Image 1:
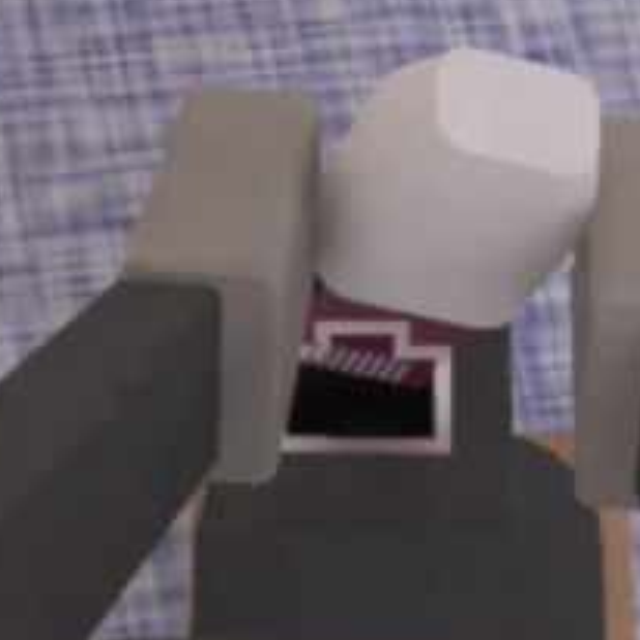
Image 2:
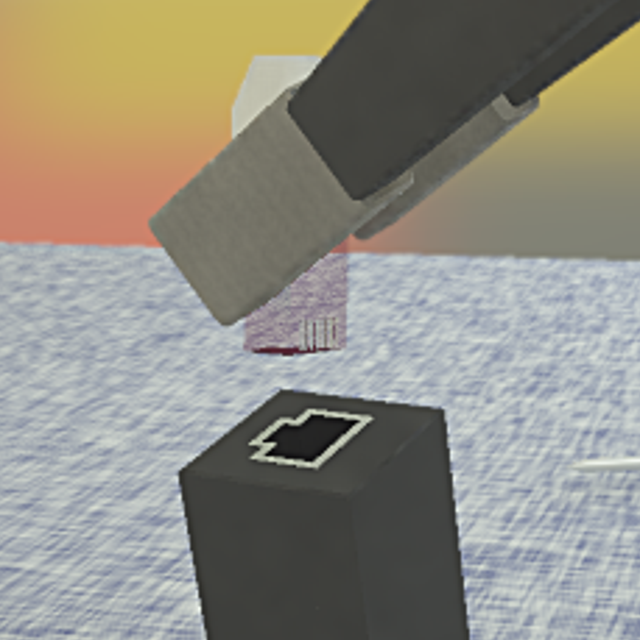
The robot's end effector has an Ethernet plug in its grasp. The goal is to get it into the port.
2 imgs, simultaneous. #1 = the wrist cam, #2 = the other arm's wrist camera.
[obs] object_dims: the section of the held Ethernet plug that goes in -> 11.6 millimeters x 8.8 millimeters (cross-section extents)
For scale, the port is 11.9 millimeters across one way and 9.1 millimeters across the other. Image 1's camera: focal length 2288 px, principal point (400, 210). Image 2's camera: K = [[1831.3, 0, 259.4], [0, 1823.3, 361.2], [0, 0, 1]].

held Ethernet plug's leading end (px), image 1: (350, 334)
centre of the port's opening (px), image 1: (361, 398)
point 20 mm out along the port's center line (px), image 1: (358, 291)
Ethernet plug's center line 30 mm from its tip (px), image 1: (494, 143)
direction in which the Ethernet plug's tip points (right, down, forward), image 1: [-0.33, 0.46, 0.82]
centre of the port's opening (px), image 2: (312, 437)
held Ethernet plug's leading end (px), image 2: (295, 350)
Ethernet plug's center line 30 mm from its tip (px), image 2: (300, 95)
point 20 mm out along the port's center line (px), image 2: (291, 284)
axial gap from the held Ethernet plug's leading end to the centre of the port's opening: 1.18 cm
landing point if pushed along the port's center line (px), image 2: (308, 440)
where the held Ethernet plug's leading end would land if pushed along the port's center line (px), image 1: (353, 395)
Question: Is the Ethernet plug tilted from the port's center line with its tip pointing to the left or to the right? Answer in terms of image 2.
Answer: left
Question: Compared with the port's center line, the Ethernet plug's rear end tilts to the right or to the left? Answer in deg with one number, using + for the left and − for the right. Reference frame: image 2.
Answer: -9
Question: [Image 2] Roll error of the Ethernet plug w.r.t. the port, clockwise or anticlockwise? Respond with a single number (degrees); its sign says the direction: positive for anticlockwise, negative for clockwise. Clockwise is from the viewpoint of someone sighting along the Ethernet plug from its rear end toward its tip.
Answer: -4
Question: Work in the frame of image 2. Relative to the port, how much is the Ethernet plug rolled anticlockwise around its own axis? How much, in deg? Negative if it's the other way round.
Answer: -4
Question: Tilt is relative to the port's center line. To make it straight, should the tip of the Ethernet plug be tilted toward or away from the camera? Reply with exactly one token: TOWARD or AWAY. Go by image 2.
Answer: AWAY
